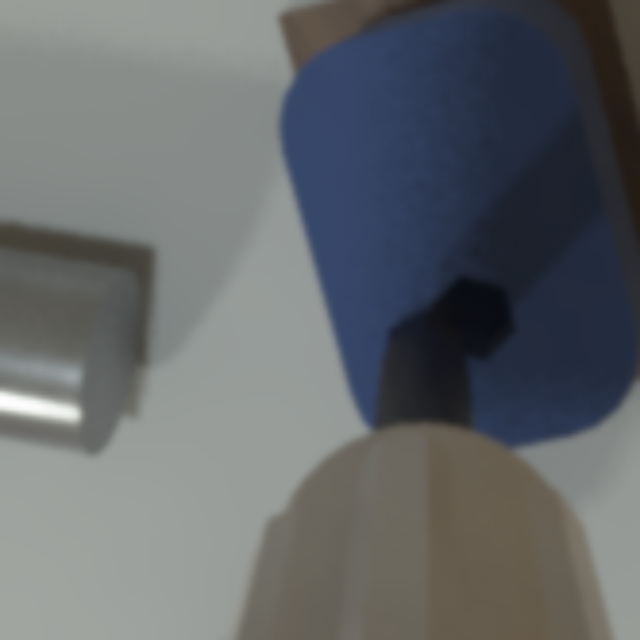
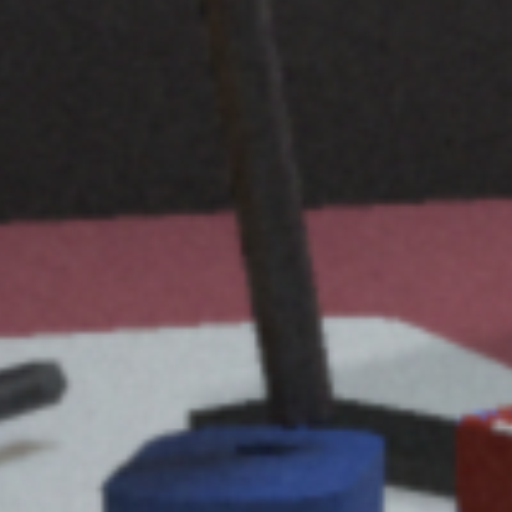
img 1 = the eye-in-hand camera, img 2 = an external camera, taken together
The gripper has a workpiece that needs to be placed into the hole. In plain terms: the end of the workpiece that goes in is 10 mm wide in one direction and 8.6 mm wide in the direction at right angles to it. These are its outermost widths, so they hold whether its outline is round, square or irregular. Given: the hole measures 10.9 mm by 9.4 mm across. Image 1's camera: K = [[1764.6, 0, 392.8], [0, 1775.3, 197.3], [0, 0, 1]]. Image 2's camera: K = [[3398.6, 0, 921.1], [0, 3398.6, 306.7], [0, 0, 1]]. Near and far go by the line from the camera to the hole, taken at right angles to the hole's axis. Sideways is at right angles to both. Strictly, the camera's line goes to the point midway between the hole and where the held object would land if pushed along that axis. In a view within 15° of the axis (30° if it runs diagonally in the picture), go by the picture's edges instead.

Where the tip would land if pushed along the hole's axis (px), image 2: (304, 448)
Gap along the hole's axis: 4 mm
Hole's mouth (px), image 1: (472, 318)
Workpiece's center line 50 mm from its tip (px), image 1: (424, 482)
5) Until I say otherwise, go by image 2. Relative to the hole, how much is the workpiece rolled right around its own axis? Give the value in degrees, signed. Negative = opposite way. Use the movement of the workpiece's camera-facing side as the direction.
-16
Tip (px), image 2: (304, 423)
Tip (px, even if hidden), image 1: (424, 349)
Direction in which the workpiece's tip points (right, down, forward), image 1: [0.02, -0.15, 0.99]
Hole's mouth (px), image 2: (263, 449)
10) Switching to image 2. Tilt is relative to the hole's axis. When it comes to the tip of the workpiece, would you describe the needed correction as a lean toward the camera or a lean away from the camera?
Away
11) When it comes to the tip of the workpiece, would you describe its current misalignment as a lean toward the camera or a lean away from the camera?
Toward
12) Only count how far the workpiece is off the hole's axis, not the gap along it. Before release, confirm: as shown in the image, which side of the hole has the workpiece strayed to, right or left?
Right
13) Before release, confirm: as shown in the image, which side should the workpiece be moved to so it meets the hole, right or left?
Left
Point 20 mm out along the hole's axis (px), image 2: (262, 317)
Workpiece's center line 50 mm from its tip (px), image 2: (249, 93)
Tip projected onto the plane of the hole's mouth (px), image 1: (429, 341)
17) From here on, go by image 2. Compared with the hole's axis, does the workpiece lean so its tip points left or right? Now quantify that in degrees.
Right, 9°
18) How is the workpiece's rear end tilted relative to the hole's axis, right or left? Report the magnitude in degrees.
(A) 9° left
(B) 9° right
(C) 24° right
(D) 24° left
A
